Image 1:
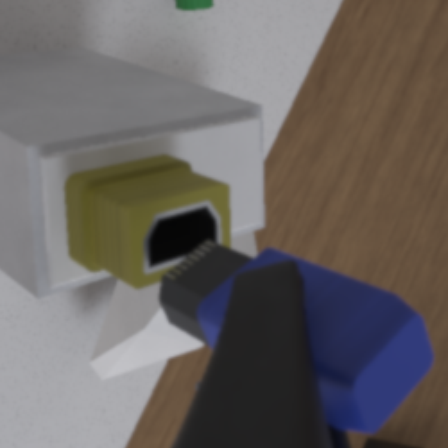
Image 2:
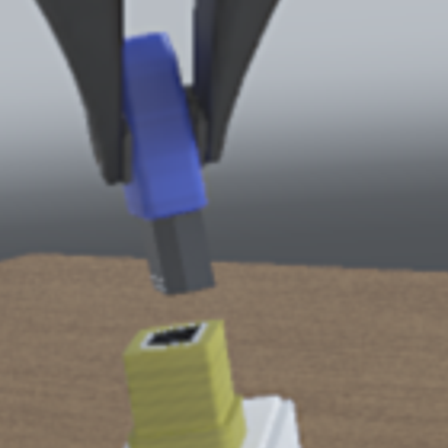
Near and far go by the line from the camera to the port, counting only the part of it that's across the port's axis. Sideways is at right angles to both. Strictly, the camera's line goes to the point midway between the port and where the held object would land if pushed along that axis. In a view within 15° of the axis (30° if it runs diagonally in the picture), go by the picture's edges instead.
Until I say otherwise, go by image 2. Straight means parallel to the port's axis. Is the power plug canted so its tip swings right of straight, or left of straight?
Right

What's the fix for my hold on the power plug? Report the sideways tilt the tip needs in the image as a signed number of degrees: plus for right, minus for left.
-2°

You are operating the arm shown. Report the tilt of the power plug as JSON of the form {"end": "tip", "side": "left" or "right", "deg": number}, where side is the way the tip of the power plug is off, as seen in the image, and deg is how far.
{"end": "tip", "side": "right", "deg": 2}

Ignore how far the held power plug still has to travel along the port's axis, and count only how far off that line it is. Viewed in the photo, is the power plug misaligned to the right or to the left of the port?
Right

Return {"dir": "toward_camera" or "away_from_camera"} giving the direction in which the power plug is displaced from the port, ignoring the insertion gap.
{"dir": "toward_camera"}
